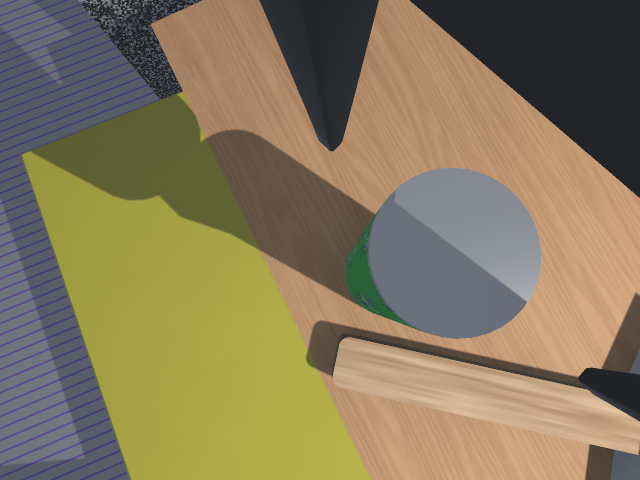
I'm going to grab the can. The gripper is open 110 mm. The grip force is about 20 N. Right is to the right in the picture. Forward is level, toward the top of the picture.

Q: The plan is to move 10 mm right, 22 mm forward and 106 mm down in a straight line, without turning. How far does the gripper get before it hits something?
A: About 101 mm
